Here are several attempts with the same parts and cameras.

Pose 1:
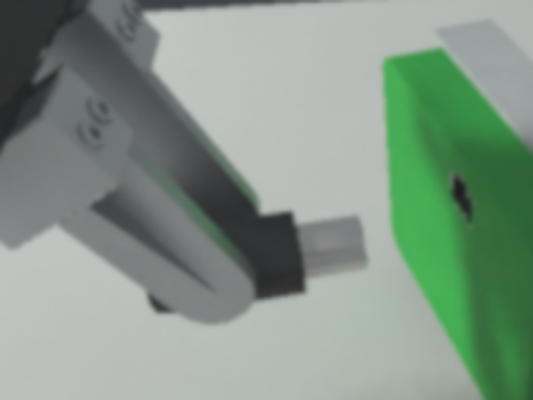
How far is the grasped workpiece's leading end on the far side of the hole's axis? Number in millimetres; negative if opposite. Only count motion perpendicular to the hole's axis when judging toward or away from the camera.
3.3
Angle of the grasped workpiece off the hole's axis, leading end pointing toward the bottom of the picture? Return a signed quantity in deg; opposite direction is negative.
5
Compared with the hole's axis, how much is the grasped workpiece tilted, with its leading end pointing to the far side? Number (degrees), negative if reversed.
-7
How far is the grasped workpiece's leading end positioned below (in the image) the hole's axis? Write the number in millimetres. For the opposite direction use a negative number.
4.3

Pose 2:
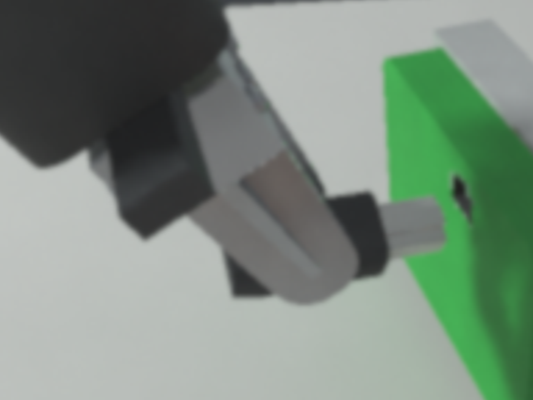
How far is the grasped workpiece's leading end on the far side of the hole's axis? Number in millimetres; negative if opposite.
-3.4
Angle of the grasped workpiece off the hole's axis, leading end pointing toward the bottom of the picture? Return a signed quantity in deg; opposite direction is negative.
4
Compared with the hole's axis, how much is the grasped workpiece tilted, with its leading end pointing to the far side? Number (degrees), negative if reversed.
2
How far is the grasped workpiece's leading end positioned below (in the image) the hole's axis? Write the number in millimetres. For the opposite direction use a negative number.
4.2
